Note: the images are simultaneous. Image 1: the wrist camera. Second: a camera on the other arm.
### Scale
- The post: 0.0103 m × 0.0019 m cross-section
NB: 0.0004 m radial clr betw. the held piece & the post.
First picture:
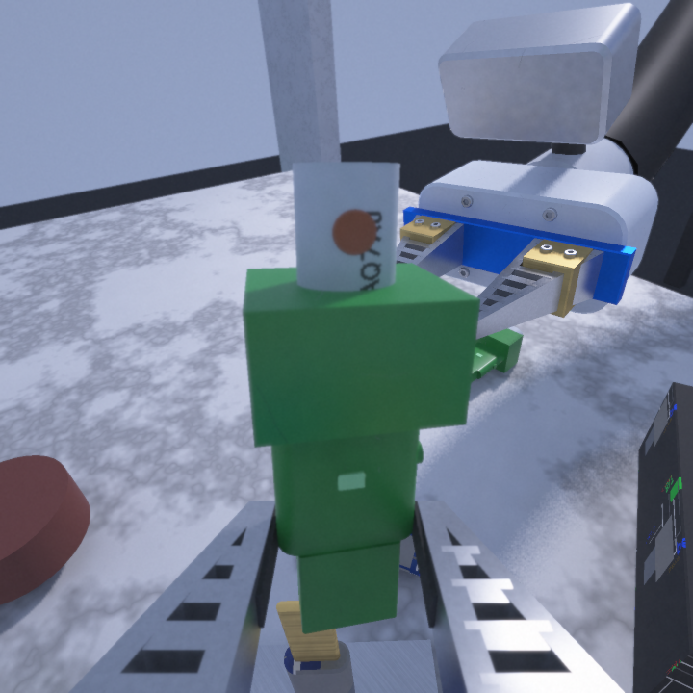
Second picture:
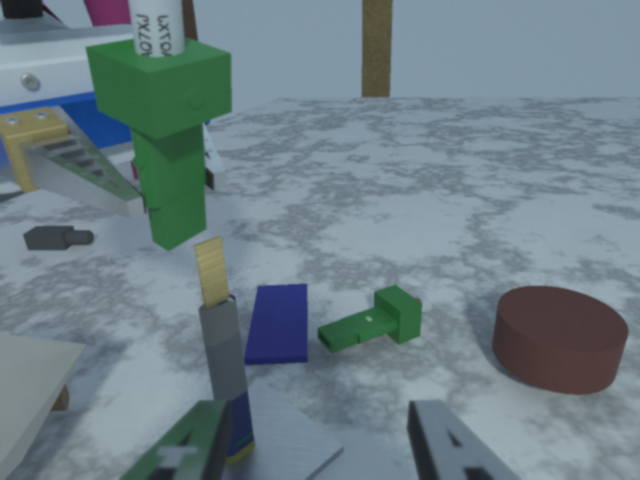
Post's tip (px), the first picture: (303, 605)
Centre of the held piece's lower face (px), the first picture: (346, 606)
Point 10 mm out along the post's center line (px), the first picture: (296, 579)
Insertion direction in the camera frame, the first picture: [0.06, 0.81, 0.59]
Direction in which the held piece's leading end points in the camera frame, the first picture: [0.00, 0.93, 0.36]
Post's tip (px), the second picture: (207, 241)
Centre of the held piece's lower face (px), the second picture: (180, 235)
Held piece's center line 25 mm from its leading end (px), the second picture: (173, 167)
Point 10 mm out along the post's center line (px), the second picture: (203, 213)
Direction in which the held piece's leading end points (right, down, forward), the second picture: [-0.10, 0.79, 0.61]
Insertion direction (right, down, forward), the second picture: [0.03, 0.91, 0.42]
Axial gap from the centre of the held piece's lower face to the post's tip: 4.2 mm
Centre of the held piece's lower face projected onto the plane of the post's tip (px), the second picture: (182, 247)
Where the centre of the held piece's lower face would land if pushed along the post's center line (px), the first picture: (347, 616)
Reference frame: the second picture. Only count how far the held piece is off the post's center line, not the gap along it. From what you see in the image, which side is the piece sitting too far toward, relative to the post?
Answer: The left
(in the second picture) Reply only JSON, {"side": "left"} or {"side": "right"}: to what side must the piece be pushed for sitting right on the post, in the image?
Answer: {"side": "right"}
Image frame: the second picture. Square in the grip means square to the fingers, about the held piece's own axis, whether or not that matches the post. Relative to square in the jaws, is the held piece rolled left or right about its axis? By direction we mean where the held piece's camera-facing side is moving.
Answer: Right
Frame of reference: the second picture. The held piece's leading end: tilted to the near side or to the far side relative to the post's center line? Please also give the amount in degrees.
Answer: 15 degrees to the far side
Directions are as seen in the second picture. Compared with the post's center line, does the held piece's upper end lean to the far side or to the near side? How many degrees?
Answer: 15 degrees to the near side
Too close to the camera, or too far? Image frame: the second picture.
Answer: Too close.
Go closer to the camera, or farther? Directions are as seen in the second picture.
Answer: Farther.
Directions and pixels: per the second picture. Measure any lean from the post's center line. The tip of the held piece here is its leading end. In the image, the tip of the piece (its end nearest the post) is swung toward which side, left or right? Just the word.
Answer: left
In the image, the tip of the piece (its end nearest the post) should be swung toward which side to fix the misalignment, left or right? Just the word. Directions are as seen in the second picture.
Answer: right
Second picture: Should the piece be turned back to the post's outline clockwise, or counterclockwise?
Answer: clockwise
